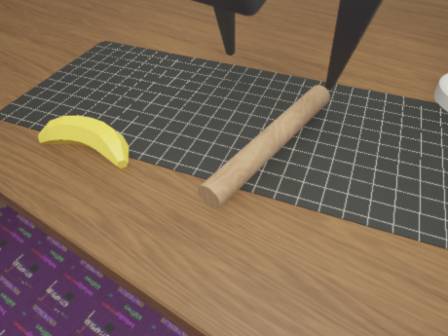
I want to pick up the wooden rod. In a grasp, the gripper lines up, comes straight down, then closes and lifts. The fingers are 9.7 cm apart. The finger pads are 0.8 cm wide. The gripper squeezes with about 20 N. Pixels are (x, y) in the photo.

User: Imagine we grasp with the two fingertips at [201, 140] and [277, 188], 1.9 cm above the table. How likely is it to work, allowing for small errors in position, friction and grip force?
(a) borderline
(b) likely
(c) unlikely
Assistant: a
